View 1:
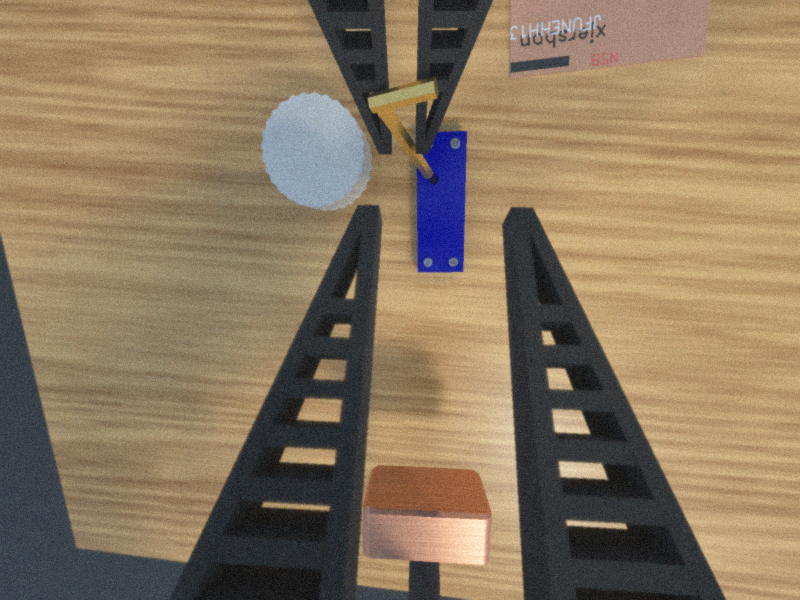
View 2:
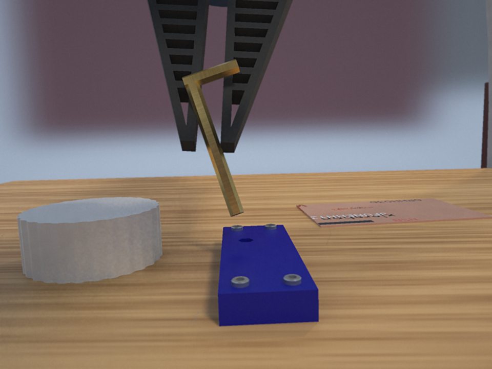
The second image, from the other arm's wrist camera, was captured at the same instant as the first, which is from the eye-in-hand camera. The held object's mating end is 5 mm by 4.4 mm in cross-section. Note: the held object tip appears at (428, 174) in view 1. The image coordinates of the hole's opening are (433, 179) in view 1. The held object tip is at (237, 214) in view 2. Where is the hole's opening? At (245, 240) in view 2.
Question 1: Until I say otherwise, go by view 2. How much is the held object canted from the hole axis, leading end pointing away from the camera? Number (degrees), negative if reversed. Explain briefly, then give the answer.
If it were straight, the held object would be seen about 78° from end-on
It's seen about 91° from end-on
Its upper end leans 91 - 78 = 13° away from the camera, so its leading end points towards the camera
Answer: -13
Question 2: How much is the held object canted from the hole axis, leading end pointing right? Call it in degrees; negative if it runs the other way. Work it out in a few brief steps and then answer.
Leading end at (237, 214)
50 mm back along its center line: (191, 83)
If it were straight, that would be at (232, 67)
The difference has a component of 43.3 px left
At about 2.89 px/mm, that's 43.3 / 2.89 = 15.0 mm
Its upper end leans asin(15.0 / 50) = 17° that way, so its leading end points right
Answer: 17
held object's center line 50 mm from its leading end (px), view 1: (380, 103)
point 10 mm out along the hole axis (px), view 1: (434, 174)
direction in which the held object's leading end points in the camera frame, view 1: [0.36, 0.02, 0.93]
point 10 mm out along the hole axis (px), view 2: (245, 212)
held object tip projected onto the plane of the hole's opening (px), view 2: (238, 240)
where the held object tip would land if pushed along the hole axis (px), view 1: (428, 178)
